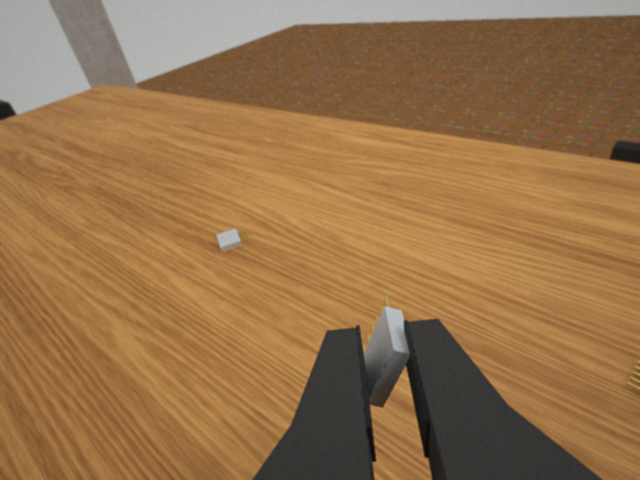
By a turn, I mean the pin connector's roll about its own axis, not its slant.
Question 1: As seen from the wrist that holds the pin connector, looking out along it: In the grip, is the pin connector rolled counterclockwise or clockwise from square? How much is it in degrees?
clockwise, 25°
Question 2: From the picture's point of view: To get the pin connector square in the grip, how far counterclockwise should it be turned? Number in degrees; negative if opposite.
25
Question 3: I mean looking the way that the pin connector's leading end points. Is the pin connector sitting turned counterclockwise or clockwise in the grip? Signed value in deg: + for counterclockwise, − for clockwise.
-25
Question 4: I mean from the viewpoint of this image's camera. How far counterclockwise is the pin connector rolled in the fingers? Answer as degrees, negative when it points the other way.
-25
